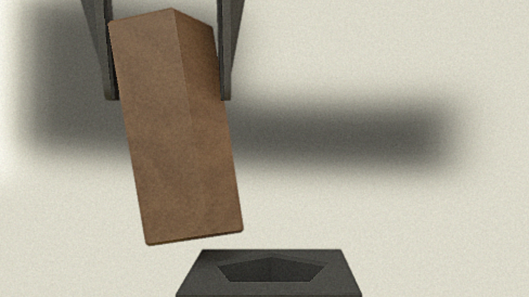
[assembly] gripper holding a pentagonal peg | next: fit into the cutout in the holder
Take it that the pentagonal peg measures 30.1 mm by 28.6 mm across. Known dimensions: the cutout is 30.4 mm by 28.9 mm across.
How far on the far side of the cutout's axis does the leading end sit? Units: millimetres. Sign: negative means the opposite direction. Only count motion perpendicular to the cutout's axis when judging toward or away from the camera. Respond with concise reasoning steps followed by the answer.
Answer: Leading end at (192, 240), cutout at (270, 267)
Gap along the axis ≈ 4.7 mm
Pushed straight in, it lands at (192, 255)
Its miss has a component of 13.8 px away from the camera
Scale that way ≈ 0.87 px/mm
Offset = 13.8 / 0.87 = 15.9 mm
=> +15.9
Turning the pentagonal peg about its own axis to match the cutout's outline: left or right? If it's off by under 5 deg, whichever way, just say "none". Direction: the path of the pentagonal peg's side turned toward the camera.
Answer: Right
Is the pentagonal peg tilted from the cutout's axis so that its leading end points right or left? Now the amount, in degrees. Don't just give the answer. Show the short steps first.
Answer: Leading end at (192, 240)
50 mm back along its center line: (164, 68)
If it were straight, that would be at (183, 59)
The difference has a component of 23.4 px left
At about 3.63 px/mm, that's 23.4 / 3.63 = 6.4 mm
Its back end leans asin(6.4 / 50) = 7° that way, so its leading end points right
=> Right, 7 deg
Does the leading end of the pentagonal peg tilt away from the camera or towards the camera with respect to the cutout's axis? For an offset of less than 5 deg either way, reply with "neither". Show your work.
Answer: If it were straight, the pentagonal peg would be seen about 78° from end-on
It's seen about 90° from end-on
Its back end leans 90 - 78 = 12° away from the camera, so its leading end points towards the camera
=> Towards
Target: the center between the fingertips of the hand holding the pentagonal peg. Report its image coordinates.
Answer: (169, 100)
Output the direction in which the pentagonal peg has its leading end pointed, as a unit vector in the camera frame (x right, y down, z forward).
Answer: [0.15, 0.99, 0.09]
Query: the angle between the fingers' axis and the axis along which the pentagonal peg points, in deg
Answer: 14 deg
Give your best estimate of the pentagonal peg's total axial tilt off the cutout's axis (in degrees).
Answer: 14 deg
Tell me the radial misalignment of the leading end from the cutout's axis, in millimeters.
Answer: 27.1 mm
